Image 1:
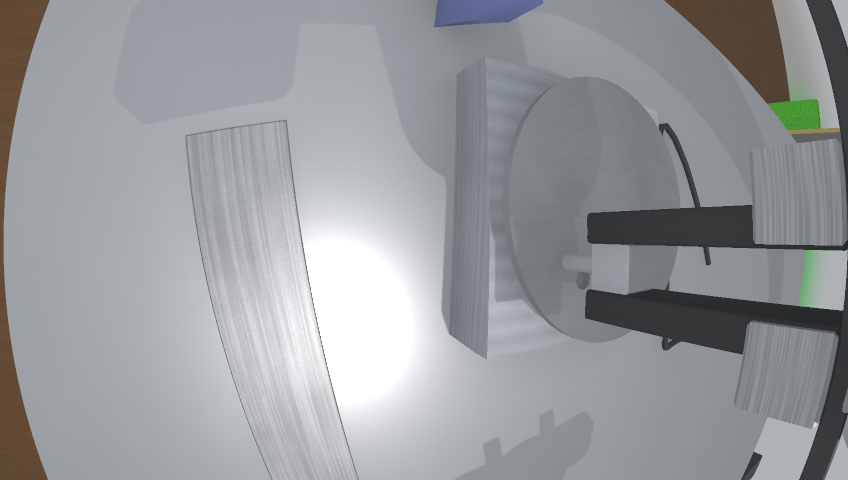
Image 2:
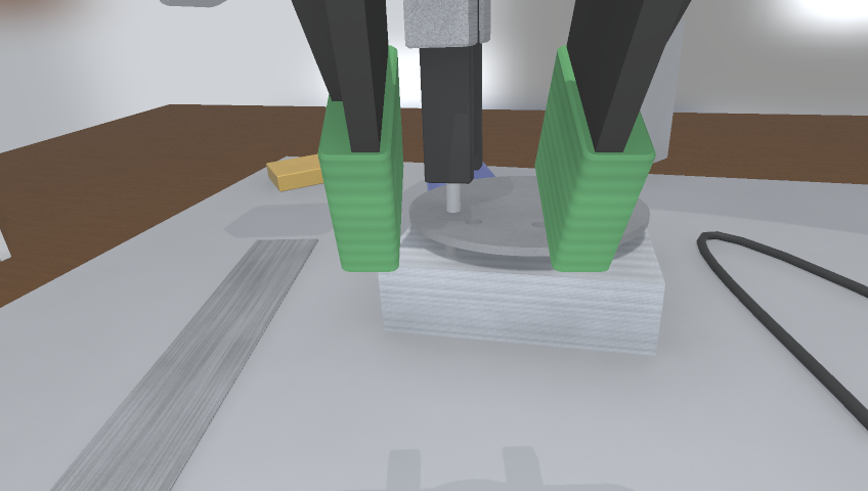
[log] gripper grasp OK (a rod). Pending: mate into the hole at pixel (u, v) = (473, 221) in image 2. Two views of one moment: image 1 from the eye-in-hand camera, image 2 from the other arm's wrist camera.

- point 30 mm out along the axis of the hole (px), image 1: [649, 288]
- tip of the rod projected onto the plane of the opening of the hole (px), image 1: [564, 261]
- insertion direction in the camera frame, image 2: [0.04, 0.93, 0.36]
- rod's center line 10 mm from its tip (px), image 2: [453, 190]
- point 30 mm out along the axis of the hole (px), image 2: [472, 151]
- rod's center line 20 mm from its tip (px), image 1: [610, 265]
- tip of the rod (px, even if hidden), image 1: [566, 261]
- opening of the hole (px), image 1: [583, 279]
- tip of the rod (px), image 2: [453, 212]
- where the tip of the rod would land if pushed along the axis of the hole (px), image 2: [453, 215]

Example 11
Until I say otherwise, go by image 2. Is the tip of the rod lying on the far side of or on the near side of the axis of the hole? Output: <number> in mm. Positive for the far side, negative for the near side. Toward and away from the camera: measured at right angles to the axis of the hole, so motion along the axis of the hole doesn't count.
8.8

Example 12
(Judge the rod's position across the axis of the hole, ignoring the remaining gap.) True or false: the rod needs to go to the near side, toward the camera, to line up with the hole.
True

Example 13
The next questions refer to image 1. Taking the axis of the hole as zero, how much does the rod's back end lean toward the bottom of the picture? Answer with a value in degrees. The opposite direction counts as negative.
0
